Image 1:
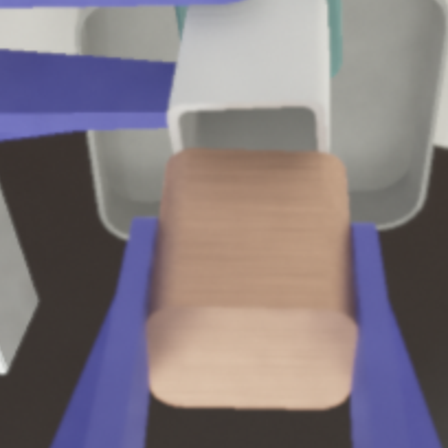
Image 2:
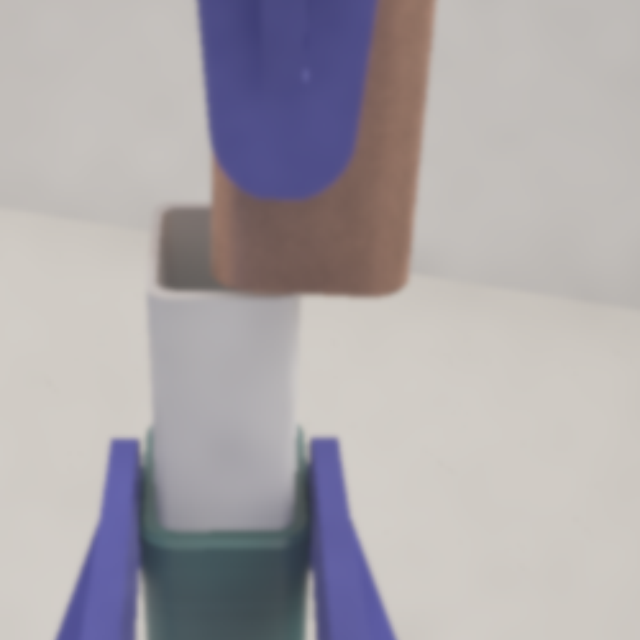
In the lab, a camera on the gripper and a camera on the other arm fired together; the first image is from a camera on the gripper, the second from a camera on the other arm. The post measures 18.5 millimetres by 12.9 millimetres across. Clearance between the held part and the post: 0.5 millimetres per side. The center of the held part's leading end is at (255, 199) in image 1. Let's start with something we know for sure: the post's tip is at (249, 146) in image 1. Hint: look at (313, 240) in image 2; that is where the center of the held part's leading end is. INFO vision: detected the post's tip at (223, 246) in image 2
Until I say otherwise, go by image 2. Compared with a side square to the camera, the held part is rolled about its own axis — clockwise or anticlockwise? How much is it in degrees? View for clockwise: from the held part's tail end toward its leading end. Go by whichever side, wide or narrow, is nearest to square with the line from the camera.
2° clockwise
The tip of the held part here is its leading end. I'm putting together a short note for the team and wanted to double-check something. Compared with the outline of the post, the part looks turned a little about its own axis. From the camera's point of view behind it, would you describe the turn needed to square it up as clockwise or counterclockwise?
Counterclockwise
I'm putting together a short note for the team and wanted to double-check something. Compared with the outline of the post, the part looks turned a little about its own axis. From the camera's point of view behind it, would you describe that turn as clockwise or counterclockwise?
Clockwise
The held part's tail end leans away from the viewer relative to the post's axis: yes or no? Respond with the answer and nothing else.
yes
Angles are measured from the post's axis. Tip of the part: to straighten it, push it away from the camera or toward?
Away
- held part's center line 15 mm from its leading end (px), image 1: (253, 287)
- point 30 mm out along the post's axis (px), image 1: (232, 336)
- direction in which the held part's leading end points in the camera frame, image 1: [0.00, -0.70, 0.72]
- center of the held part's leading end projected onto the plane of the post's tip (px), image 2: (313, 246)
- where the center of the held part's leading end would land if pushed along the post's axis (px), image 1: (255, 196)
